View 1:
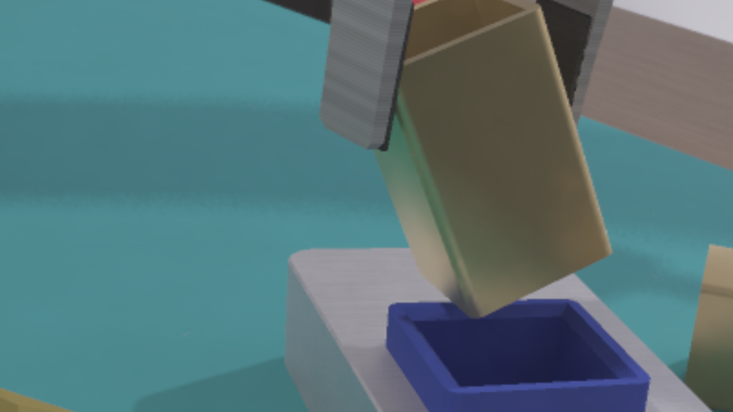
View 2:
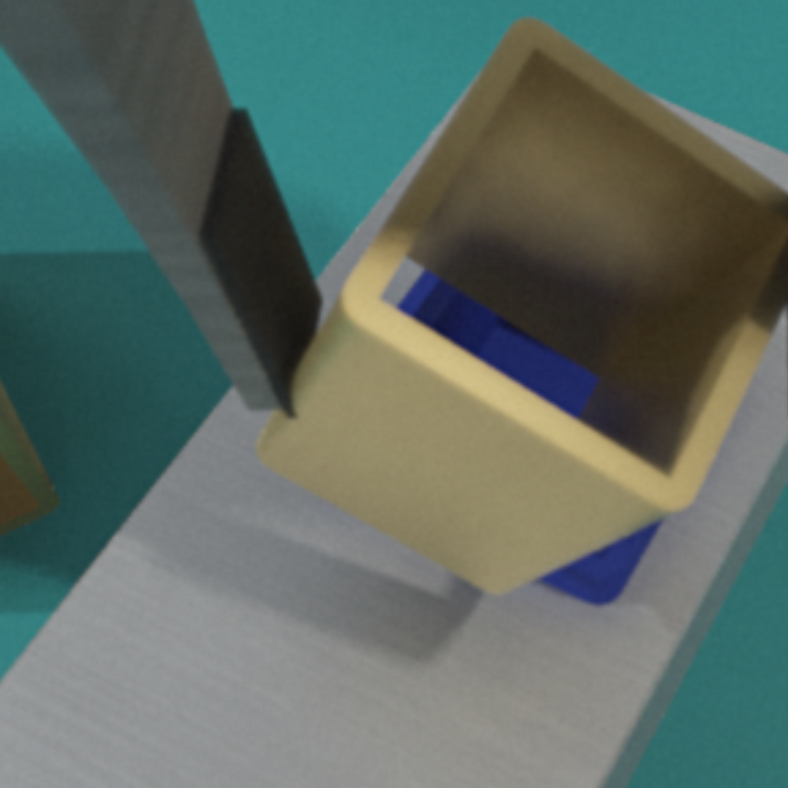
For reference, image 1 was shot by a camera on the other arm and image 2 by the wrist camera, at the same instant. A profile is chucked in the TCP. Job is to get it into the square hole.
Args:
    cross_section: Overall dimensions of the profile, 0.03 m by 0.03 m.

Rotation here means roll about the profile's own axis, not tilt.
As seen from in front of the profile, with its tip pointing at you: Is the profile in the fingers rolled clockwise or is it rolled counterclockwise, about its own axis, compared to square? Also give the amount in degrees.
counterclockwise, 25.6°
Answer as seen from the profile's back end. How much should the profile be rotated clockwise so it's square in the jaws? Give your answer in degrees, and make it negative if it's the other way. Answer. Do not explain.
-25.6
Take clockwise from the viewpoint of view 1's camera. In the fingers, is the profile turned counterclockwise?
no
